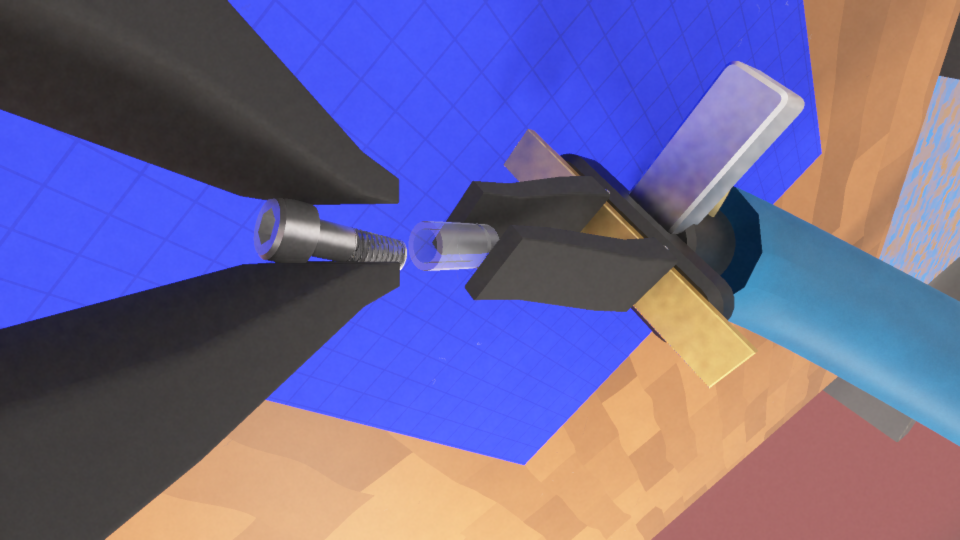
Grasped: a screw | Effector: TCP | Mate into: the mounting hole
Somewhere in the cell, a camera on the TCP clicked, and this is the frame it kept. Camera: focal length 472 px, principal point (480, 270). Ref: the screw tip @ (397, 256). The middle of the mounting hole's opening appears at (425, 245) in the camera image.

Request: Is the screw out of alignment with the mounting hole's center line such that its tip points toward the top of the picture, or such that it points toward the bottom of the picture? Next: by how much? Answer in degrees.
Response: 12 deg down

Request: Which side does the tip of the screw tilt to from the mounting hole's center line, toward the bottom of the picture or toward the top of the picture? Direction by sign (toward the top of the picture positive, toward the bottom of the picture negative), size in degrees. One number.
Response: -12

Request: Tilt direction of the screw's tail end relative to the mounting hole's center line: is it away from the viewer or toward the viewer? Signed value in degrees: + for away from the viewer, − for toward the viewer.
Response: 3

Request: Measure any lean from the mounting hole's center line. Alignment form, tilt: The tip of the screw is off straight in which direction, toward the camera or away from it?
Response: The tip is off straight by 3° toward the camera.

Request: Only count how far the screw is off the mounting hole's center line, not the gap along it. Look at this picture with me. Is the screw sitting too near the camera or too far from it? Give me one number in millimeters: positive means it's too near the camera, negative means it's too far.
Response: +2 mm

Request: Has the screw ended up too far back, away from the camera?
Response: No
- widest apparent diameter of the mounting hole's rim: 35 px
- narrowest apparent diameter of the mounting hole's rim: 24 px
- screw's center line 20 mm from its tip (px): (317, 238)
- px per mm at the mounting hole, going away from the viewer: 2.7
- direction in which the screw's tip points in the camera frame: [0.67, 0.16, 0.72]
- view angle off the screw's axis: 54 deg
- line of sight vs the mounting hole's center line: 47 deg
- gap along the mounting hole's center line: 10 mm
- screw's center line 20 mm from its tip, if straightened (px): (318, 258)
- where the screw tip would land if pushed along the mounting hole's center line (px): (429, 255)
